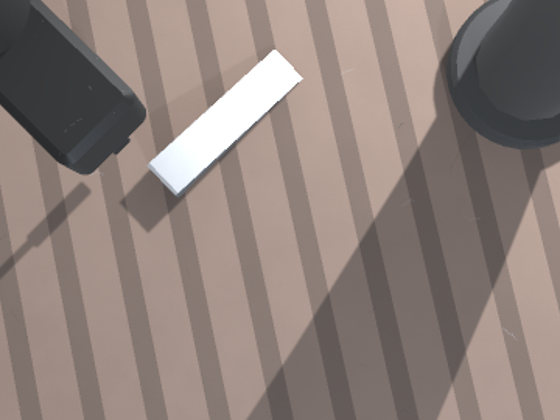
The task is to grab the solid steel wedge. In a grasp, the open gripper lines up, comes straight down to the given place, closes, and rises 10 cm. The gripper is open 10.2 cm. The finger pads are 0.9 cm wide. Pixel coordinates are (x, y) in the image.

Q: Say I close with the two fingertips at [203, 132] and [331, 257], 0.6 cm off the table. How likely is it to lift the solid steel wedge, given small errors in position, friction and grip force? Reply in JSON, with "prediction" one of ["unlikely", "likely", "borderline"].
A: {"prediction": "unlikely"}
